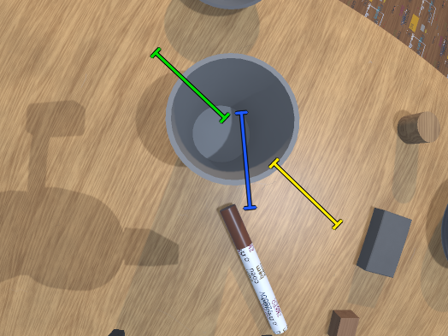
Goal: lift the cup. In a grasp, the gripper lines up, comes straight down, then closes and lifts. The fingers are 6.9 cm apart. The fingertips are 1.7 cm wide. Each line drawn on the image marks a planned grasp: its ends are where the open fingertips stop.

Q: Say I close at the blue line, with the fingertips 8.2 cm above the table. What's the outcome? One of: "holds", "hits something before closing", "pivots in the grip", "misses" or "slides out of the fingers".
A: holds
